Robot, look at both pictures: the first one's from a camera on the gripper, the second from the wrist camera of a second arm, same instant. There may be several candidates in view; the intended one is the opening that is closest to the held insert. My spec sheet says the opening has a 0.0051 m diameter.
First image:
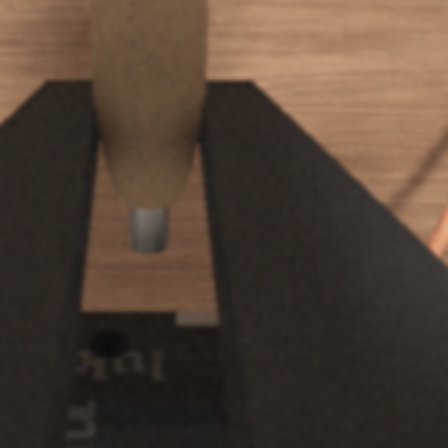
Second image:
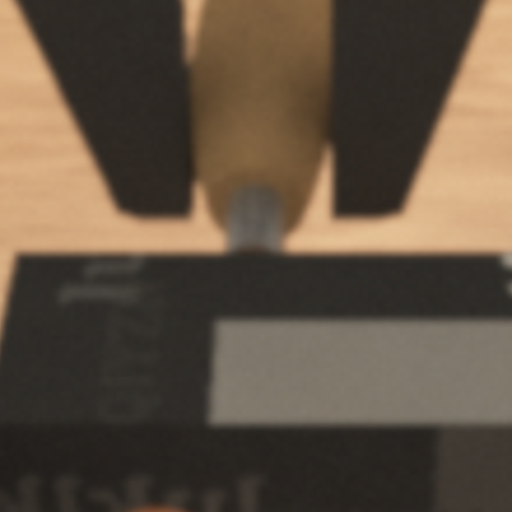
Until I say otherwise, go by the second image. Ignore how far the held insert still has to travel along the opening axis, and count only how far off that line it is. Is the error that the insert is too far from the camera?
Yes
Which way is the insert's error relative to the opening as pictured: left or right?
Right
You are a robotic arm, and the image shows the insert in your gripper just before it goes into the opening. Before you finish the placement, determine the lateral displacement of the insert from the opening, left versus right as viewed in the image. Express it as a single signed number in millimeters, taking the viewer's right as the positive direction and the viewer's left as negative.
+4.8 mm
